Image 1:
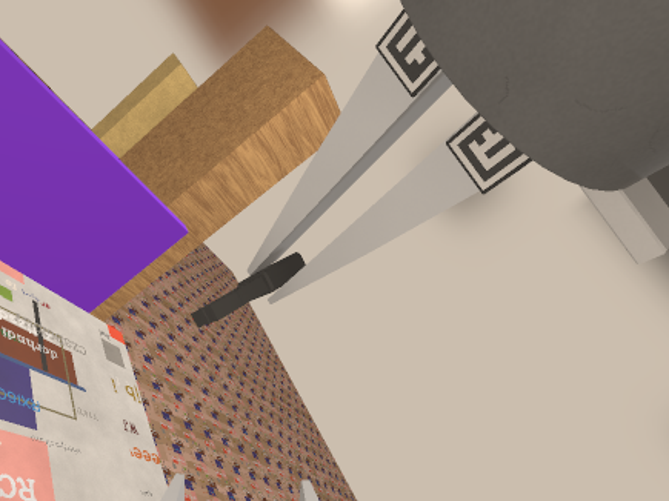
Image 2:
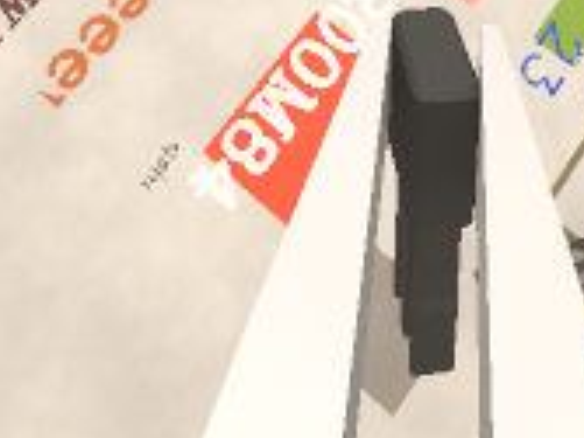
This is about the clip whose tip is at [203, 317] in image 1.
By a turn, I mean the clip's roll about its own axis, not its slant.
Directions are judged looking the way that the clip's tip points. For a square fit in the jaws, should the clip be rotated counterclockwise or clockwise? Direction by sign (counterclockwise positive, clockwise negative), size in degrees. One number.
-13
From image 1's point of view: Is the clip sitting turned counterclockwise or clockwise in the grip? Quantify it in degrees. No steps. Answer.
13° clockwise
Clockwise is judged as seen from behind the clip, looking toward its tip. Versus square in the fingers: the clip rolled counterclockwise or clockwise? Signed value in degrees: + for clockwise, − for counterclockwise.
-13
